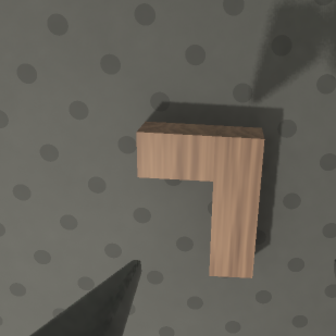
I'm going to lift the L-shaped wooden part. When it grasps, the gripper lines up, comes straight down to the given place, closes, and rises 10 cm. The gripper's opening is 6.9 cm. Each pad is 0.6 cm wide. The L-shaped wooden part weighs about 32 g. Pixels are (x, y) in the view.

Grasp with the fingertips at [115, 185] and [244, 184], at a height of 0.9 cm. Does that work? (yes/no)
no
